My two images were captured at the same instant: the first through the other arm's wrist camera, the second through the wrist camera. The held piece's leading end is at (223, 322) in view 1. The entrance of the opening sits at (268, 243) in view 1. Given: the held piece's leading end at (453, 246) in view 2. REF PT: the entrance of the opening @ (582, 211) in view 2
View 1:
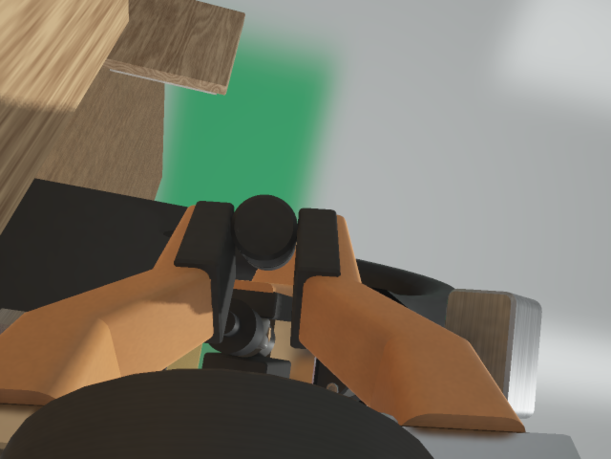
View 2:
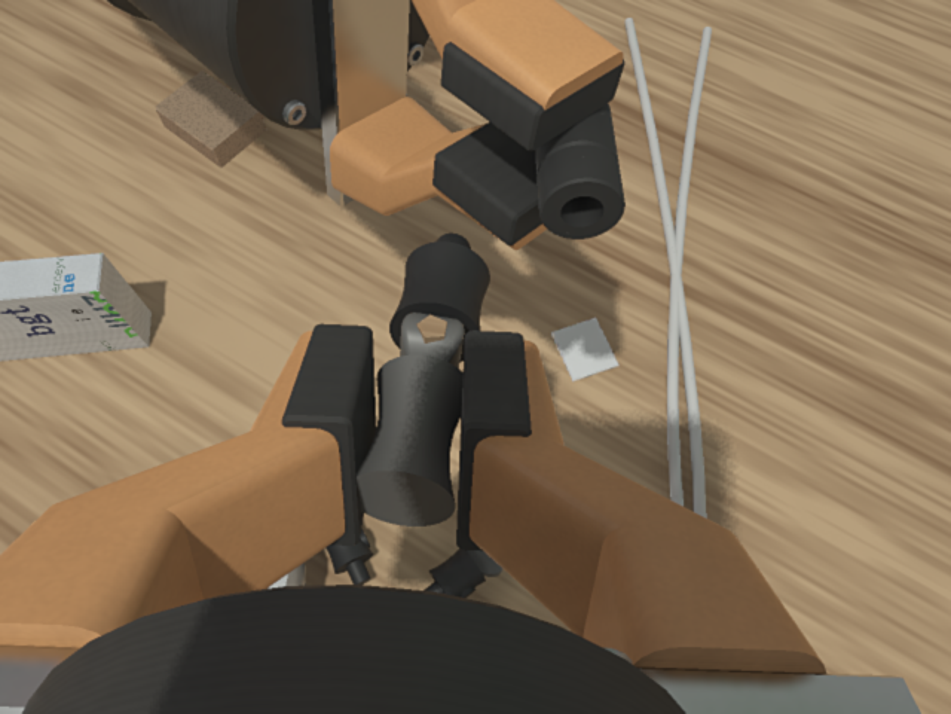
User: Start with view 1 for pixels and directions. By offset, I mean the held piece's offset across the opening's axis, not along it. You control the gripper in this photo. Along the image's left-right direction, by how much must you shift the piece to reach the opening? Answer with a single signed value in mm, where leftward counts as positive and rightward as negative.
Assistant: -11 mm
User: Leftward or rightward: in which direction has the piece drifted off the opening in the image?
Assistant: Leftward
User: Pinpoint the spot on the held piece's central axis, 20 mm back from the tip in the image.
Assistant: (239, 330)
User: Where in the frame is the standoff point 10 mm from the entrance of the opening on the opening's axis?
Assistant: (269, 248)
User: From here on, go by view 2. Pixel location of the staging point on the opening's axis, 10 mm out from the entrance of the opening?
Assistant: (587, 258)
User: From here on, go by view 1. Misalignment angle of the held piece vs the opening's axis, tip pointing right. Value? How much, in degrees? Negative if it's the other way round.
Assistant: -6
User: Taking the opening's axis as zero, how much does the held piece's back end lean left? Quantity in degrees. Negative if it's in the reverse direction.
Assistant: -6
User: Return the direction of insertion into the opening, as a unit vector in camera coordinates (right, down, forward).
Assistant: [0.04, -0.17, -0.98]
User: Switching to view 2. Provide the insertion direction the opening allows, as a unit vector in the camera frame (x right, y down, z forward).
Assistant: [0.00, -0.83, 0.55]
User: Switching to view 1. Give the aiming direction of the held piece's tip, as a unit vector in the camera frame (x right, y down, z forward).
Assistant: [-0.06, -0.30, -0.95]
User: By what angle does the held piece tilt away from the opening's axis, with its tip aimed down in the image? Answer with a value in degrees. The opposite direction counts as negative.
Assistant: -8
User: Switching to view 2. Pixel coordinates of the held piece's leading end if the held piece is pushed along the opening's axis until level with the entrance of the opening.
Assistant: (453, 242)
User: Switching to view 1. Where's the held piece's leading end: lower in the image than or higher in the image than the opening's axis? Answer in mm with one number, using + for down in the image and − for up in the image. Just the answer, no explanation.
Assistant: 20
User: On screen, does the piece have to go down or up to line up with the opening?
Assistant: Up
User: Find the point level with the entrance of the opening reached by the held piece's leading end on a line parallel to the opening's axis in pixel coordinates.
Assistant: (223, 322)
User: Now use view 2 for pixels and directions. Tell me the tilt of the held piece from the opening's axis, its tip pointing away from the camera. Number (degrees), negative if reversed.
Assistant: 7
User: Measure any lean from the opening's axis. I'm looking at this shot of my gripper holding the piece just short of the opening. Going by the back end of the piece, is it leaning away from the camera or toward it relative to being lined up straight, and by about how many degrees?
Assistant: Toward the camera, 7°
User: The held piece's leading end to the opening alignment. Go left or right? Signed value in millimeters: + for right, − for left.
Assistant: 22
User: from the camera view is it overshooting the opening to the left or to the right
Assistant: to the left
